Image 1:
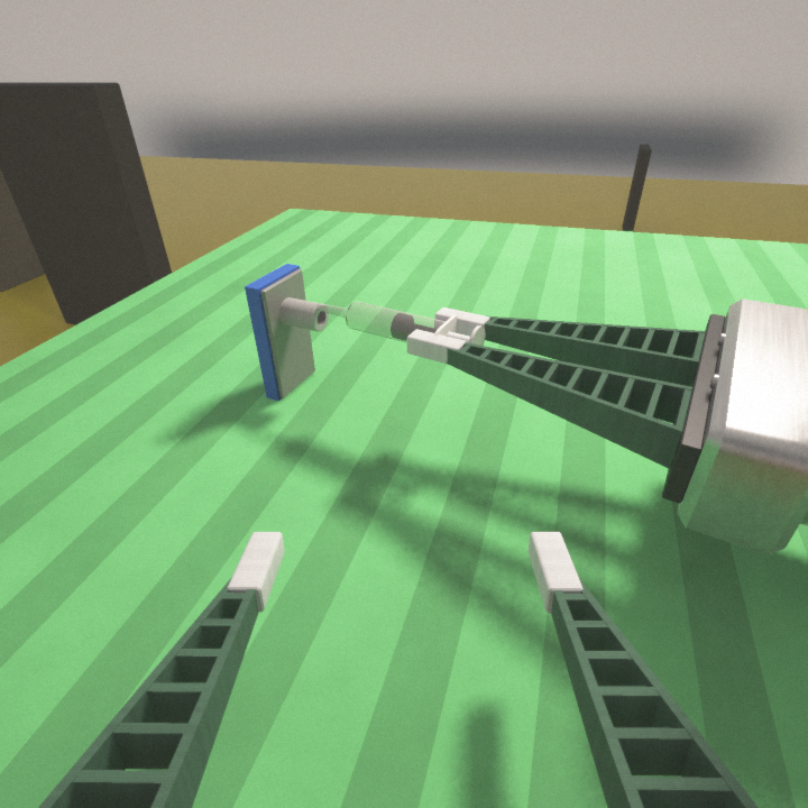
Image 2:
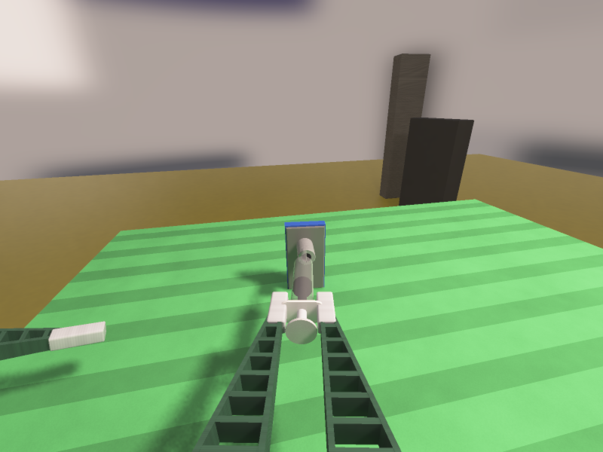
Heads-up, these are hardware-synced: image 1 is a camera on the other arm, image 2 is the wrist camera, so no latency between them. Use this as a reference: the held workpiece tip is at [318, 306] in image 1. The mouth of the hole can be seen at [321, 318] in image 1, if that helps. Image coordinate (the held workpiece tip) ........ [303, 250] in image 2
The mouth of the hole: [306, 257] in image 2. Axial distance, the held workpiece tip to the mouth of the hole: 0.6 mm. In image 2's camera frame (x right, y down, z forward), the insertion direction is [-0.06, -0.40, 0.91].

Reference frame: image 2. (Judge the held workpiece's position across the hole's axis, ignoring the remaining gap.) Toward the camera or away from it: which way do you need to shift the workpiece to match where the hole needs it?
Away
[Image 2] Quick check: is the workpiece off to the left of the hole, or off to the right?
It's off to the left.
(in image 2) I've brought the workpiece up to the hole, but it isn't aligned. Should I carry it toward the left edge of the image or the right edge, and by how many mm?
The right edge, 1 mm
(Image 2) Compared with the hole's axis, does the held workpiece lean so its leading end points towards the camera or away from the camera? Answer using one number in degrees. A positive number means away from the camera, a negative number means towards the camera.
1
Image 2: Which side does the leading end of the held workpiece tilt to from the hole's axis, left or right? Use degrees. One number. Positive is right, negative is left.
5
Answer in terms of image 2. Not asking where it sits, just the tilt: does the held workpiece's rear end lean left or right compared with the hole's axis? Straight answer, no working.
Left
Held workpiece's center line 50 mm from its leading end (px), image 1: [400, 326]
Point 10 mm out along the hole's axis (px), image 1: [337, 321]
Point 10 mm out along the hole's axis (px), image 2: [307, 263]
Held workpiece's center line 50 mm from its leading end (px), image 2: [302, 285]
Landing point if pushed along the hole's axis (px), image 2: [303, 249]
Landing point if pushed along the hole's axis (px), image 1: [317, 306]
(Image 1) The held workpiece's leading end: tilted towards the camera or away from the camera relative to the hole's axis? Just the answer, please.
Away
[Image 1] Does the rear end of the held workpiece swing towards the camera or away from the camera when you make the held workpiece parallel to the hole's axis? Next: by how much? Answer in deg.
Away, 5 degrees
